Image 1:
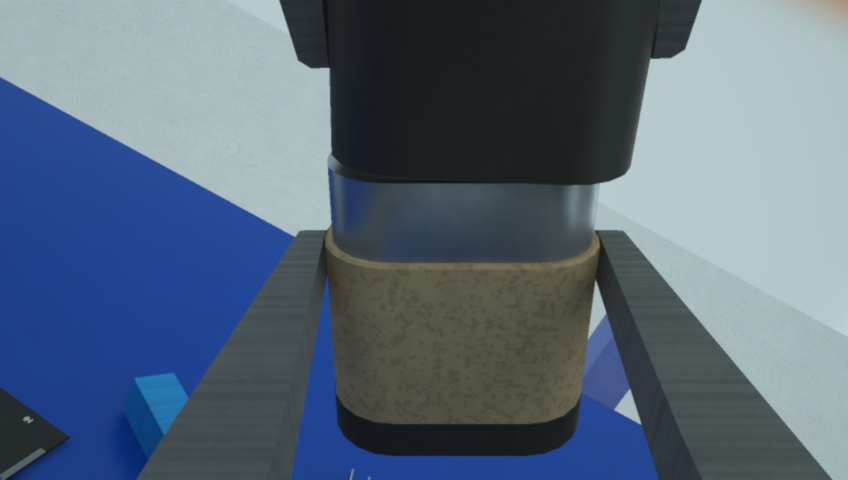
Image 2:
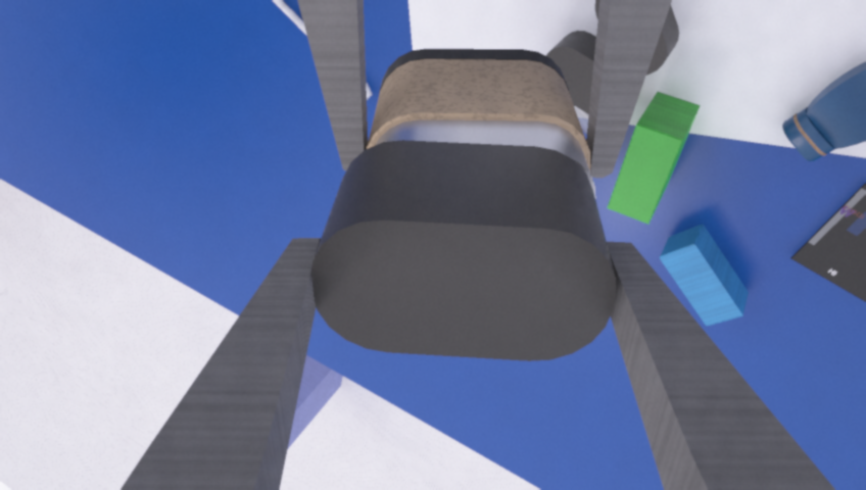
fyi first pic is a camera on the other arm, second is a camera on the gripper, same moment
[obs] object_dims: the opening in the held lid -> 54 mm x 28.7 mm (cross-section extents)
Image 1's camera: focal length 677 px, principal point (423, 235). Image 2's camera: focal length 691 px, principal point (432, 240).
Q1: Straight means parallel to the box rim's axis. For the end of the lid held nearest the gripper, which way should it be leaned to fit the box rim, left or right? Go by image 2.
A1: right

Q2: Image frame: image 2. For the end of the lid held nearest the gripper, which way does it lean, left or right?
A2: left

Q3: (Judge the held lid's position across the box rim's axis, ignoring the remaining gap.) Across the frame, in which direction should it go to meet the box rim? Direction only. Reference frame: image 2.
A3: right

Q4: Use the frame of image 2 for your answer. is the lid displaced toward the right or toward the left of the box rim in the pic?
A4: toward the left

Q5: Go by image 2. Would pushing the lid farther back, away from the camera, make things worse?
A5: No
